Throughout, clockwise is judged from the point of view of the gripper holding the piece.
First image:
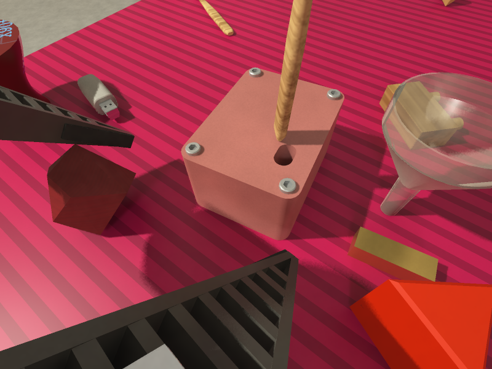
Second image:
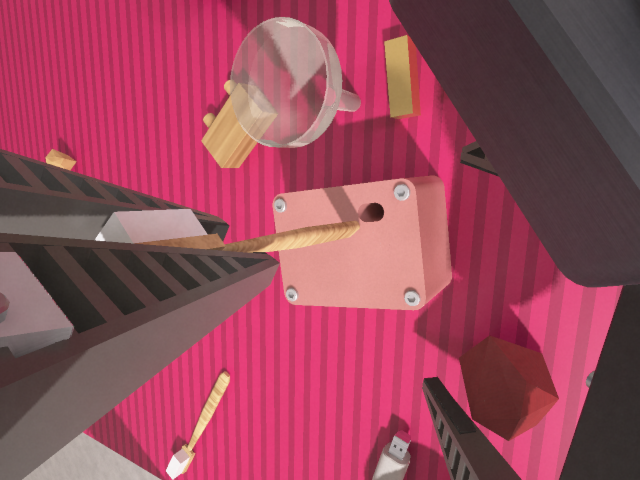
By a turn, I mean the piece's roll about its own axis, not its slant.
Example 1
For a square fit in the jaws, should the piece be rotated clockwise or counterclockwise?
Counterclockwise
